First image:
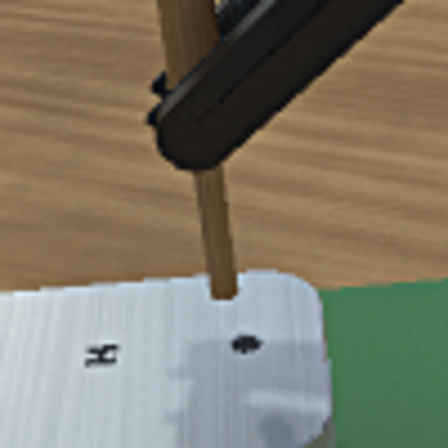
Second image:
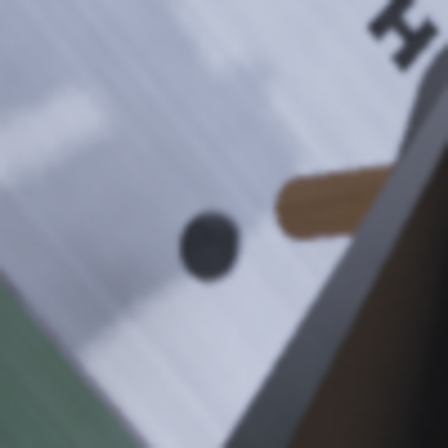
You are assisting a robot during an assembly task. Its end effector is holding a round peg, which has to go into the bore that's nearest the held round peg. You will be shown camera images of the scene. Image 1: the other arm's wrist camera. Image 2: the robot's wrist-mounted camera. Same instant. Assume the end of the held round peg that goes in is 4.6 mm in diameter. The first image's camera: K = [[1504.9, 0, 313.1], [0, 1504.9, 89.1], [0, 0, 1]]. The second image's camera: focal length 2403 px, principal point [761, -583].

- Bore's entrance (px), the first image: [246, 342]
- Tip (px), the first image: [224, 293]
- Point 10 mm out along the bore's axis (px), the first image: [240, 291]
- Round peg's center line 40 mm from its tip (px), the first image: [193, 63]
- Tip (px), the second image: [301, 208]
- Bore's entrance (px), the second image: [211, 245]
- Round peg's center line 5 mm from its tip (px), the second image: [340, 203]
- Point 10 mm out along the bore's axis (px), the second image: [278, 235]
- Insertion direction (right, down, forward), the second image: [-0.64, 0.32, 0.70]
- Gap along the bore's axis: 9.9 mm
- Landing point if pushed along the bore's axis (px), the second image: [235, 220]
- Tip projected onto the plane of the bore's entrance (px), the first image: [230, 344]
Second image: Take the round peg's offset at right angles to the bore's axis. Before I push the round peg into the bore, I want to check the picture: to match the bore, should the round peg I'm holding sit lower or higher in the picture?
lower
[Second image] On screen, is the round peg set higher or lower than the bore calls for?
higher
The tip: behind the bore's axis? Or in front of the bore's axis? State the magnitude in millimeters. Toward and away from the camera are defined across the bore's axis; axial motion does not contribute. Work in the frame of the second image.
Behind, 2.1 mm
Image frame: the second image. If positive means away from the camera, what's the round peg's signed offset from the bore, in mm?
+2.1 mm
